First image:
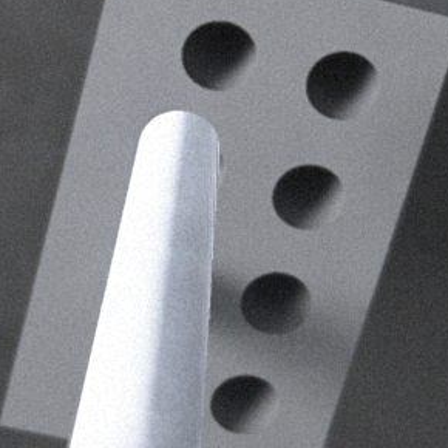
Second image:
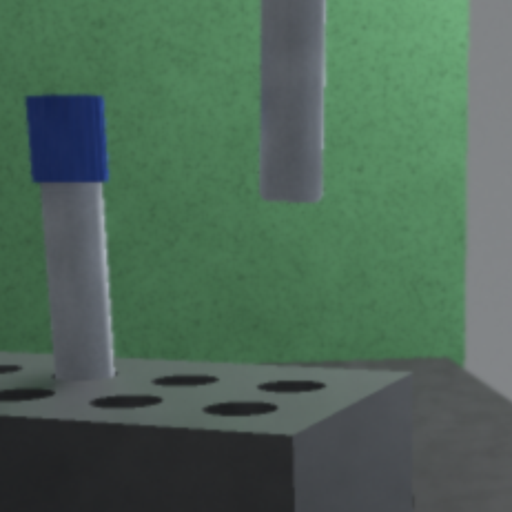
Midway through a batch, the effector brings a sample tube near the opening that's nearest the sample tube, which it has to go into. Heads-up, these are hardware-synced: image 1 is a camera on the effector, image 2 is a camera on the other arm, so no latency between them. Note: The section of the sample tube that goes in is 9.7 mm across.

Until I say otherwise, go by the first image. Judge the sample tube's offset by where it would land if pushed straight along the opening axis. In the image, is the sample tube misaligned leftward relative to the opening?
Yes
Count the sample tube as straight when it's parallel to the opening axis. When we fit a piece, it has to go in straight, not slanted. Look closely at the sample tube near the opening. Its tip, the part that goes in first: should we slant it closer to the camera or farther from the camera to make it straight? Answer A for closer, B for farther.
A
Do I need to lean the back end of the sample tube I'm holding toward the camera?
No.
